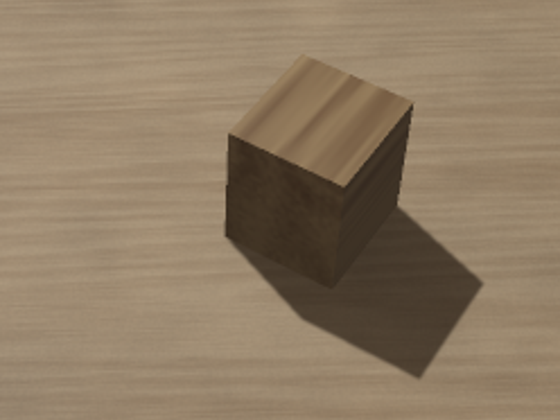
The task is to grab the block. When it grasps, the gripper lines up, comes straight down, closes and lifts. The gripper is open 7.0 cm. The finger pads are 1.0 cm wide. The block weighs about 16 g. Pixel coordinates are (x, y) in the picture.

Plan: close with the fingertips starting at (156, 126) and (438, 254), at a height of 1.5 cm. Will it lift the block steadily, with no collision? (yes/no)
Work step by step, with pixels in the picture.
Way in: clear.
The fingers overlap it by 1.7 cm from their tips.
Width at the pads: 2.7 cm
Once gripped, the pads press on it head-on.
Weight: about 16 g
Center of mass: (317, 170), 0.7 cm horizontally from the middle of where it's gripped
The pads can hold that.
Answer: yes
